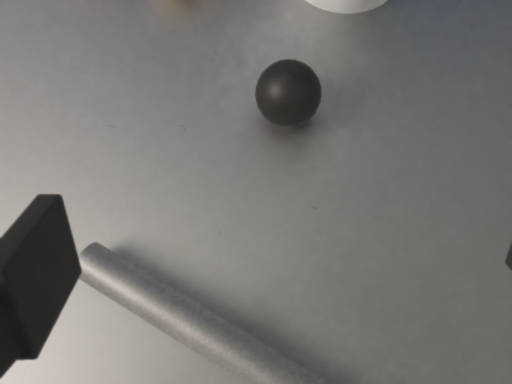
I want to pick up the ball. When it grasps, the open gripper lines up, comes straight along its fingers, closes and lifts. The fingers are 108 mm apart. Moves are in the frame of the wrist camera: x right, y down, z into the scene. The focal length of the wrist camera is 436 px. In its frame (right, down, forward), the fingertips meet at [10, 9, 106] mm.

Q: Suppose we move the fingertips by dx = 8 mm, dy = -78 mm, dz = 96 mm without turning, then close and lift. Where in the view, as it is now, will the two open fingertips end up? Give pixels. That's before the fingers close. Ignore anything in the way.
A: [176, 46] and [408, 42]

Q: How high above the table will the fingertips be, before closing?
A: 39 mm

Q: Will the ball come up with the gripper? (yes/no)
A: no

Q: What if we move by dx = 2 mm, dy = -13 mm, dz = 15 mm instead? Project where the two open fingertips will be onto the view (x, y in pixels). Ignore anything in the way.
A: [101, 181] and [489, 173]

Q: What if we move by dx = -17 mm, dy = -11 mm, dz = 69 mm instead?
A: [102, 191] and [370, 185]

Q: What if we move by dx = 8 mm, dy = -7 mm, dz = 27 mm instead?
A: [136, 203] and [488, 196]

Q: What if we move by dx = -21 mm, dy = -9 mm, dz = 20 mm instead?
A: [30, 197] and [403, 189]

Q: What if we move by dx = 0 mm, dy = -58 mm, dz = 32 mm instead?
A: [115, 42] and [456, 35]

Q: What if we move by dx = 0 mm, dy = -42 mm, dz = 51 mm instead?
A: [132, 105] and [431, 99]
